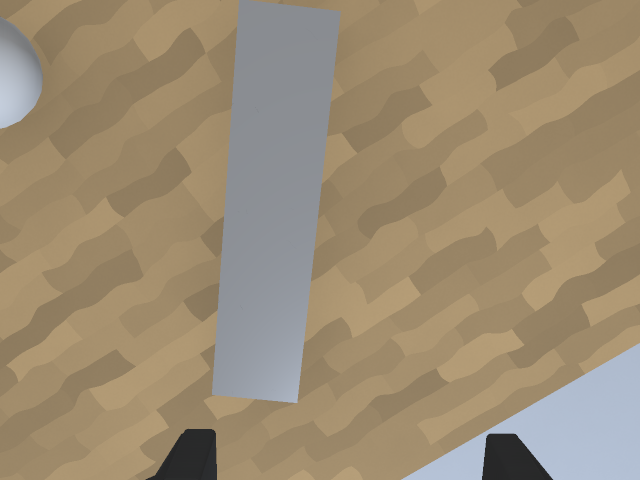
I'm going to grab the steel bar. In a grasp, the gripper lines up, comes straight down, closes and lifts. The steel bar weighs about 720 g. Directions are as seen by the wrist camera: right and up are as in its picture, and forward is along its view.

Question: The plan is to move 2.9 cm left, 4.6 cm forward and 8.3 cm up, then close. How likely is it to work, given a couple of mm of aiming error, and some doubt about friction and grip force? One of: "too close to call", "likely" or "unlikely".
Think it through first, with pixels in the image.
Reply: Open fingertips: [160, 167] and [358, 170]
Their height above the table: 0.7 cm
Way in: clear.
The fingers overlap it by 1.6 cm from their tips.
Width at the pads: 3.0 cm
Once gripped, the pads press on it head-on.
Weight: about 720 g
Center of mass: [273, 212], 1.5 cm horizontally from the middle of where it's gripped
The pads can hold that.
Answer: likely

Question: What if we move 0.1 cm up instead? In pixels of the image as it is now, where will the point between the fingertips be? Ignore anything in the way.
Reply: [350, 462]

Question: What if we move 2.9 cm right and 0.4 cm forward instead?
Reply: [456, 457]

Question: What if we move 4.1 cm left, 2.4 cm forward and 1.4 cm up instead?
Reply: [211, 385]

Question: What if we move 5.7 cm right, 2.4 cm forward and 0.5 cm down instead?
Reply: [531, 448]
